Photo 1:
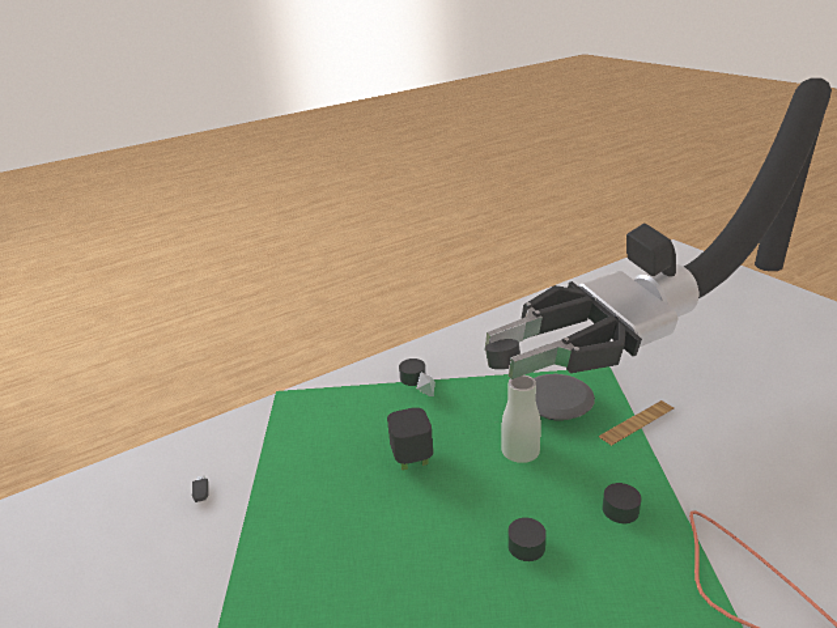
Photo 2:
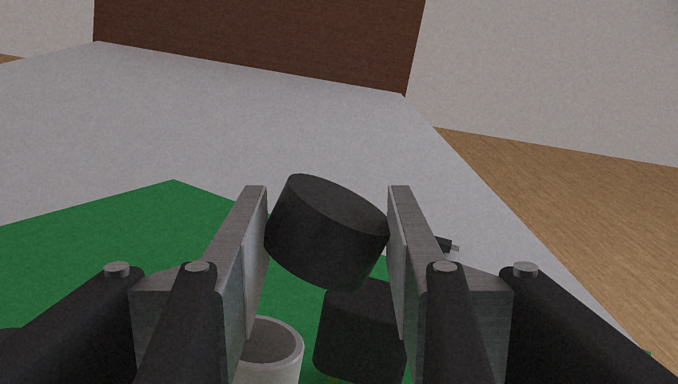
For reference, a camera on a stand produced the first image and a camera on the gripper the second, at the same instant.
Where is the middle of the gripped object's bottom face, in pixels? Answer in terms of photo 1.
(505, 363)
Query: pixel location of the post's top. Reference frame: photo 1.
(522, 382)
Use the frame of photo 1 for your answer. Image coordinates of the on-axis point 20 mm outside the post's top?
(522, 365)
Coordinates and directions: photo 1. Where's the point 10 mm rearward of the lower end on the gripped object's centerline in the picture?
(503, 353)
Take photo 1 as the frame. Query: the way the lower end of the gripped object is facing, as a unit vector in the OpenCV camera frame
[0.20, 0.94, 0.29]
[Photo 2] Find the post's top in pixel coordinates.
(256, 339)
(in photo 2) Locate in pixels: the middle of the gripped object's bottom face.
(313, 258)
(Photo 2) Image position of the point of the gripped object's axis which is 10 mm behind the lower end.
(328, 228)
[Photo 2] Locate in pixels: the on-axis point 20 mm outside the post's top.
(266, 274)
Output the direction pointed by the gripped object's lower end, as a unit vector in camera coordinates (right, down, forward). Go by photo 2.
[-0.44, 0.85, 0.27]
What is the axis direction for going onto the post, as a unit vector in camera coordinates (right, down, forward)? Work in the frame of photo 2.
[-0.18, 0.93, 0.31]
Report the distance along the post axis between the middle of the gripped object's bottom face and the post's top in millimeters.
21.3 mm
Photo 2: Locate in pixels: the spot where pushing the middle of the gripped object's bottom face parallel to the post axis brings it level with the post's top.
(301, 322)
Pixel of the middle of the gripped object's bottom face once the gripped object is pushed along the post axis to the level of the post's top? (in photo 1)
(504, 380)
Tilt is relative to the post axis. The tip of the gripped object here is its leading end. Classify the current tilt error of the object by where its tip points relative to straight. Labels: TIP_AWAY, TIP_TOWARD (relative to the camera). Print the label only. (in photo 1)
TIP_TOWARD
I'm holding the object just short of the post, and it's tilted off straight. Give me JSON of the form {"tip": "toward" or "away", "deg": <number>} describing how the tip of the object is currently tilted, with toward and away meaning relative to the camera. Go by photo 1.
{"tip": "toward", "deg": 13}
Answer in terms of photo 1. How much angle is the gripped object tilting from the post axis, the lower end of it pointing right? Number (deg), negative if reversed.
10
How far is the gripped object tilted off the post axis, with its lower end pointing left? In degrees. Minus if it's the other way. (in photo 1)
-10
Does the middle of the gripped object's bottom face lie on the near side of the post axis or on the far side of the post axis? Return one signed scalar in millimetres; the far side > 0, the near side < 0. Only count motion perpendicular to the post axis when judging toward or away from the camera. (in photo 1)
2.1
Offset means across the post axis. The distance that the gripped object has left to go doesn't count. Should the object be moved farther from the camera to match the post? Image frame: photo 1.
No
